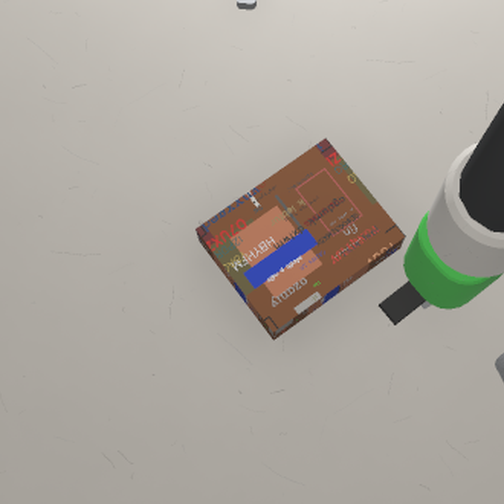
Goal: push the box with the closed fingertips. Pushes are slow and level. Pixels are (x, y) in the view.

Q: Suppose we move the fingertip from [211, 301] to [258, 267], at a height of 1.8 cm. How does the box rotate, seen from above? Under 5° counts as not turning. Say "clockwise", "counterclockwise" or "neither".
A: neither
